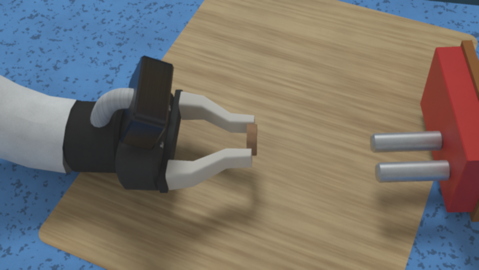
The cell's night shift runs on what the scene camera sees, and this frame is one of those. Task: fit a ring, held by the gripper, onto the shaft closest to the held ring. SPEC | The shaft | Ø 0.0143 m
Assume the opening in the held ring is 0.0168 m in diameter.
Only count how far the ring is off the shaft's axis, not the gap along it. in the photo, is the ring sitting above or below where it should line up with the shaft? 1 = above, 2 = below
1
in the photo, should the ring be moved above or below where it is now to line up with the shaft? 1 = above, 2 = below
2
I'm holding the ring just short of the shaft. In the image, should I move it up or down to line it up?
down
